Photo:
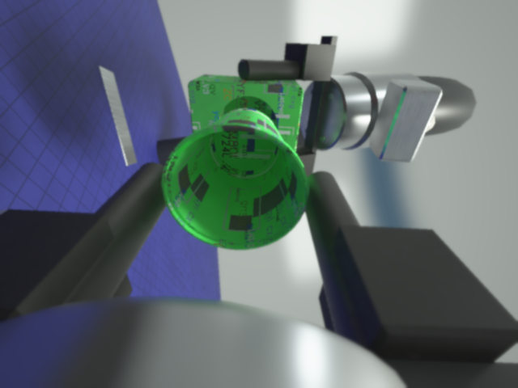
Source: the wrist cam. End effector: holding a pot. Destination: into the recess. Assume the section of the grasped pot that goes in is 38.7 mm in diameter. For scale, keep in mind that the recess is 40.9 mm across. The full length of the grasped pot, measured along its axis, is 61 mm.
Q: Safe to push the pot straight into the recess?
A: Yes. It's lined up and straight, so guide it straight in.
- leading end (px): (245, 142)
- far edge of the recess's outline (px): (243, 154)
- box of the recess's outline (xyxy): [218, 96, 277, 154]
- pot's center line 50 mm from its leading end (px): (238, 183)
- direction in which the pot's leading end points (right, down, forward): [0.01, -0.53, 0.85]
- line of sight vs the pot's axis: 20.0°
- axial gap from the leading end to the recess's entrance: 29.3 mm
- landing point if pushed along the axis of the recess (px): (248, 127)
